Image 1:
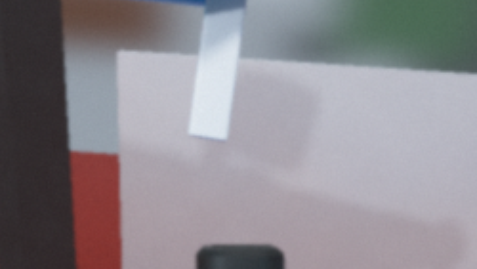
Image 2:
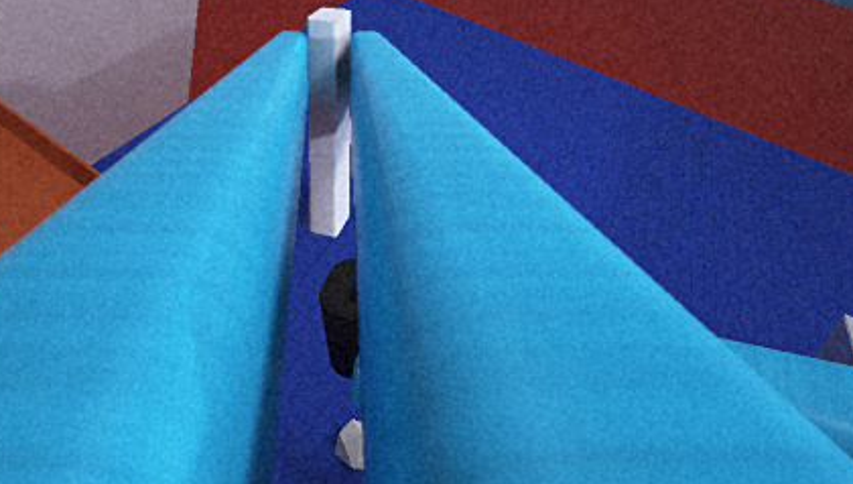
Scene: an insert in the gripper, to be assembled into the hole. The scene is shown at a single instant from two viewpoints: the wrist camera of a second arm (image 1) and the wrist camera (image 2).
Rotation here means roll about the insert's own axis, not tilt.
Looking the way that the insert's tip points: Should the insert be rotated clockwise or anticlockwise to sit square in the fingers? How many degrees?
20 degrees anticlockwise

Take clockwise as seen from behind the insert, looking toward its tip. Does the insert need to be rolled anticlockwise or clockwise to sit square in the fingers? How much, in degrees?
20 degrees anticlockwise

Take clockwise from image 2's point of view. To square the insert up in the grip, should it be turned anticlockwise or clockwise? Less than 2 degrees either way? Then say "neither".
Anticlockwise
